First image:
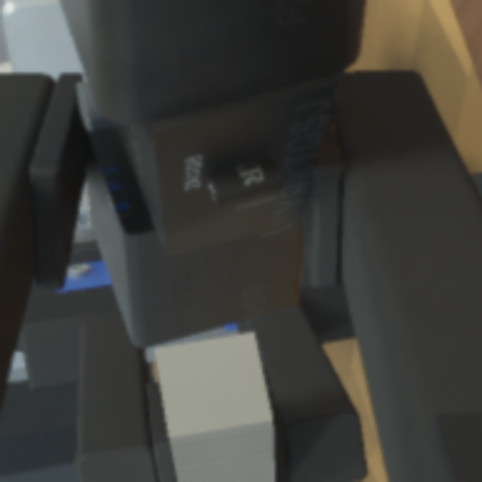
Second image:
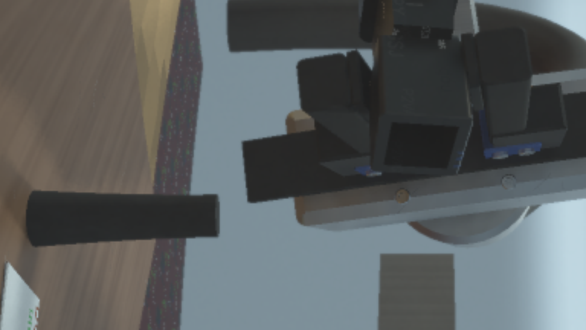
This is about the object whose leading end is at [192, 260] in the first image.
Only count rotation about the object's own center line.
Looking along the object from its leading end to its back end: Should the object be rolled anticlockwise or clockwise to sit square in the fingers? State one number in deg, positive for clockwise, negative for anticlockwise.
-18
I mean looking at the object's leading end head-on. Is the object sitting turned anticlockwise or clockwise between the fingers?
clockwise
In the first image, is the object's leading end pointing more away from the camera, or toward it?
away
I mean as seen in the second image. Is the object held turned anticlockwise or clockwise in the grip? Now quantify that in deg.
clockwise, 18 deg
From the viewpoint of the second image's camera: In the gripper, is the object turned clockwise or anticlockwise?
clockwise
